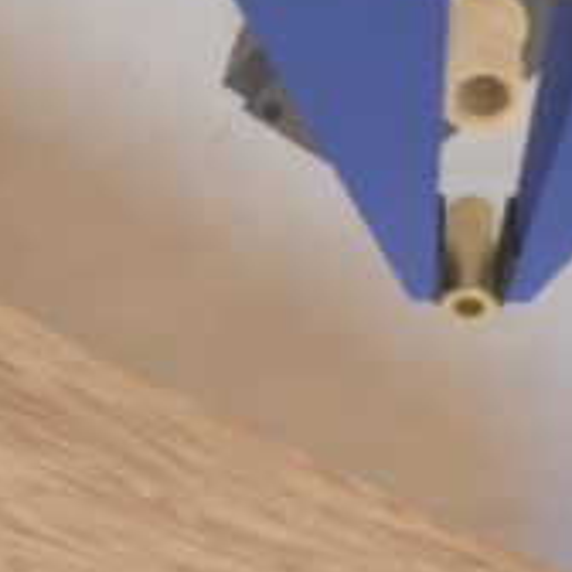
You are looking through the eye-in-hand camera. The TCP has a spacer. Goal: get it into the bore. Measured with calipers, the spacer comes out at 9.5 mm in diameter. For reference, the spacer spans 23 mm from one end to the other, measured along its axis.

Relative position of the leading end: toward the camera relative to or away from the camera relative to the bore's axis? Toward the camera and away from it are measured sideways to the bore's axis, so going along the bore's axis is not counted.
away

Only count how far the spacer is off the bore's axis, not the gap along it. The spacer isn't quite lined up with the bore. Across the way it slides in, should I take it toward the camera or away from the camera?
toward

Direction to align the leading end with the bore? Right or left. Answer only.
right

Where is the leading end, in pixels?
[471, 212]

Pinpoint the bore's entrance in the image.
[482, 100]

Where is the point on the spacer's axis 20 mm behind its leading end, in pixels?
[468, 294]

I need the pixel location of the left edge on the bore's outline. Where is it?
[454, 100]

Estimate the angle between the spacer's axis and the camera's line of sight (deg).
46.4 deg

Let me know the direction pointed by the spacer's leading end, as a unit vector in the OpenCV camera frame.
[0.04, -0.85, 0.53]

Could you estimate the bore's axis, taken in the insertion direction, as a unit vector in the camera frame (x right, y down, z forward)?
[0.00, -0.84, 0.54]

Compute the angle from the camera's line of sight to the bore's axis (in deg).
38.6 deg

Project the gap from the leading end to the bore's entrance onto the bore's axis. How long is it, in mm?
18.4 mm

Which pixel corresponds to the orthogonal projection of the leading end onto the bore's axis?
[484, 163]

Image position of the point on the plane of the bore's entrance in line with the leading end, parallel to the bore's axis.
[470, 148]

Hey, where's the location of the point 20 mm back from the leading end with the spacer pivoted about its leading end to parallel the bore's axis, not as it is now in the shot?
[473, 294]
